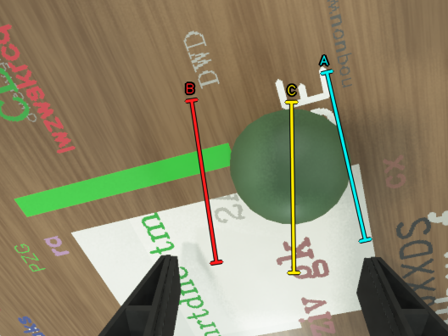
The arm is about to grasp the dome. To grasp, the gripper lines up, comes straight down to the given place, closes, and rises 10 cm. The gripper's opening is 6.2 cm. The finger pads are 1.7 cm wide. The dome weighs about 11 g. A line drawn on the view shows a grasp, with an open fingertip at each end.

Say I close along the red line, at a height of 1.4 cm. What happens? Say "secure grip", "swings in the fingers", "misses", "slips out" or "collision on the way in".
misses
